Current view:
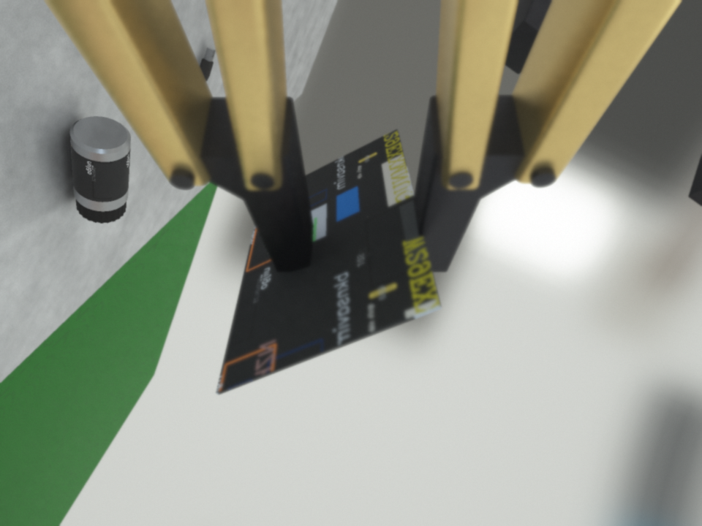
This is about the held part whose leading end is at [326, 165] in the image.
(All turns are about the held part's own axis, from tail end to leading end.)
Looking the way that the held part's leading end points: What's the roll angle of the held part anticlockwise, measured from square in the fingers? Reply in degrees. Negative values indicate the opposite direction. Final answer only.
27
